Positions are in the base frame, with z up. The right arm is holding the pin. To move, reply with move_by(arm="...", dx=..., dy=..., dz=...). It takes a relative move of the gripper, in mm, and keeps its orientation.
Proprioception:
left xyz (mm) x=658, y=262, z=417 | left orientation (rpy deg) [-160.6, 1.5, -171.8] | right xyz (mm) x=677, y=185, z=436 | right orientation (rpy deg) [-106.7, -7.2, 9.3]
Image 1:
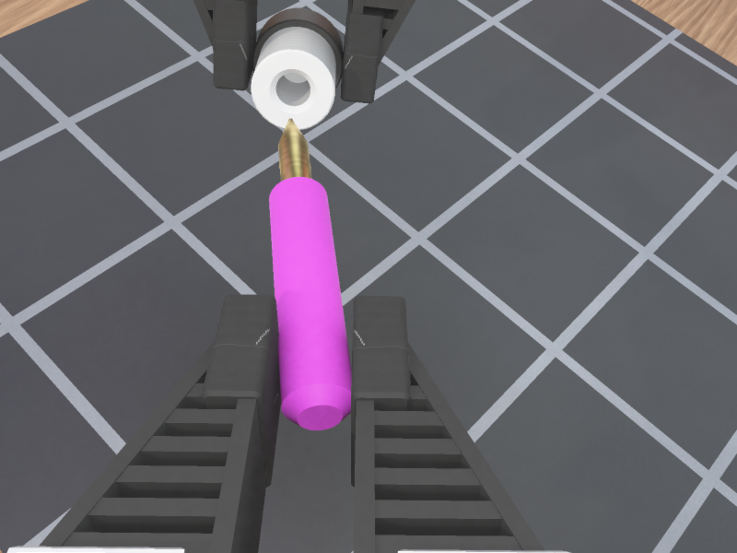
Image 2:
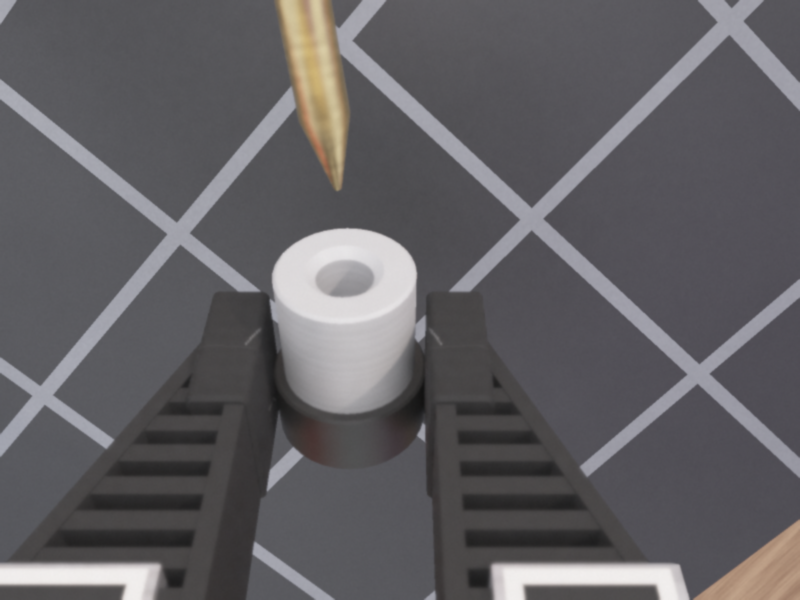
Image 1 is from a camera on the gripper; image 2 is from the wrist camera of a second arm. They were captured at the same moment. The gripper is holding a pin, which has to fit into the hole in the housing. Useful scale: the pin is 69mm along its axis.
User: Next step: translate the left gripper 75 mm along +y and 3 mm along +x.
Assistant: move_by(arm="left", dx=3, dy=75, dz=0)
